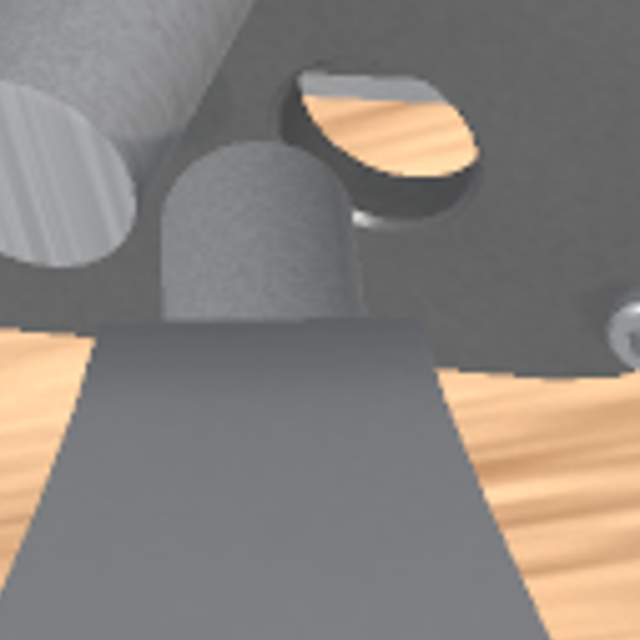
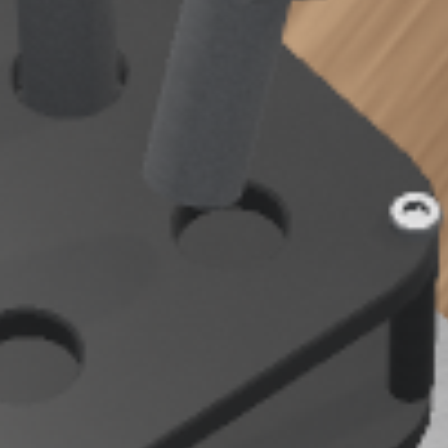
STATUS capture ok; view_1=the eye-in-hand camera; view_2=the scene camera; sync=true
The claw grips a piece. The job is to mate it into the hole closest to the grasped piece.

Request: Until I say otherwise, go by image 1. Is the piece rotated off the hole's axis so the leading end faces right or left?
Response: Left
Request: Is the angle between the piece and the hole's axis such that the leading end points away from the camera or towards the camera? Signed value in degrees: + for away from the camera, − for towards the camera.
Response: 18
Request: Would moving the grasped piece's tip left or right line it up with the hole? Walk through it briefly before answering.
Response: Leading end at (257, 223), hole at (374, 146)
Gap along the axis ≈ 8.3 mm
Pushed straight in, it lands at (306, 124)
Its miss has a component of 70.5 px left
Scale that way ≈ 18.01 px/mm
Offset = 70.5 / 18.01 = 3.9 mm
Answer: Right
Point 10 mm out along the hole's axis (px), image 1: (317, 268)
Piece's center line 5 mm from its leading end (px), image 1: (261, 275)
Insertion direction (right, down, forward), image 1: [0.32, -0.56, 0.76]
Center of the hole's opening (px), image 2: (230, 224)
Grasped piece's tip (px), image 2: (192, 181)
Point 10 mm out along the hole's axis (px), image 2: (229, 159)
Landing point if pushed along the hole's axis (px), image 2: (193, 235)
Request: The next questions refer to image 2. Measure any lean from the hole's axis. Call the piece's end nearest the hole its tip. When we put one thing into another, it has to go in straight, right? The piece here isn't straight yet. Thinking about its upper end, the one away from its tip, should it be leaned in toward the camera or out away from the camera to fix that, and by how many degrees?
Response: In toward the camera, 20 degrees.
